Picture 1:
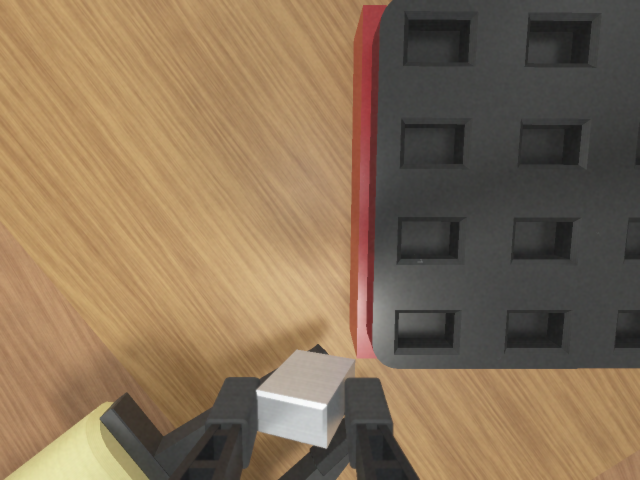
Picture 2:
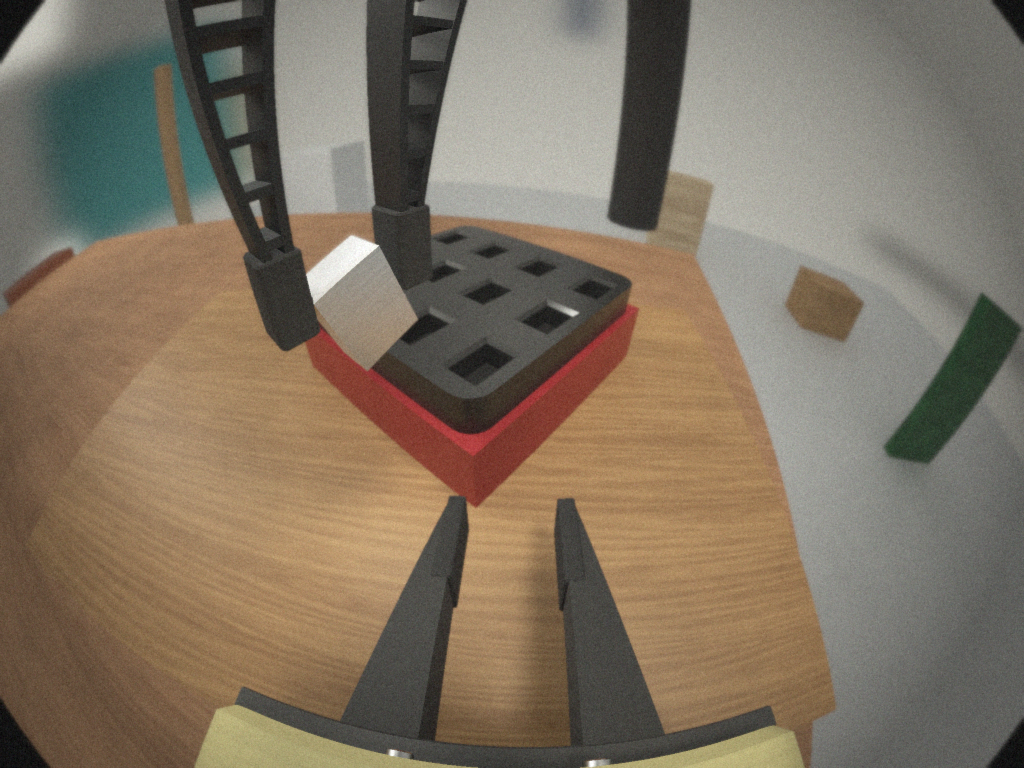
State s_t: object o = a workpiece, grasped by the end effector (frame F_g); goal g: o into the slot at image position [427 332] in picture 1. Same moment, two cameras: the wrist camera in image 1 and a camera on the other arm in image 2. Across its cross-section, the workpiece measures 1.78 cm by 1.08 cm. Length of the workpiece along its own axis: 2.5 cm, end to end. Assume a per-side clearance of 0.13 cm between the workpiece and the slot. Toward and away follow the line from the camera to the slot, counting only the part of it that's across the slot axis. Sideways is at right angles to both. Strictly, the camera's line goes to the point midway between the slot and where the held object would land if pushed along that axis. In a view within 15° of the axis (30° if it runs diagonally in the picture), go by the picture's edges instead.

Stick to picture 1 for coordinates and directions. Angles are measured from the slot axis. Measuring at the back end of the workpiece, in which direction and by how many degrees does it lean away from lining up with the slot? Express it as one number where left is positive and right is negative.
+20°

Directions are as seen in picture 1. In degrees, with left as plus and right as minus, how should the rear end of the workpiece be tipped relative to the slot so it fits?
-20°

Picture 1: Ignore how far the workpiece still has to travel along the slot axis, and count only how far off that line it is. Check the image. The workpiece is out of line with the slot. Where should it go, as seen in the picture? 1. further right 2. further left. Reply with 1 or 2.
1

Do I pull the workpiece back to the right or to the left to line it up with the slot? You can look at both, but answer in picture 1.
right
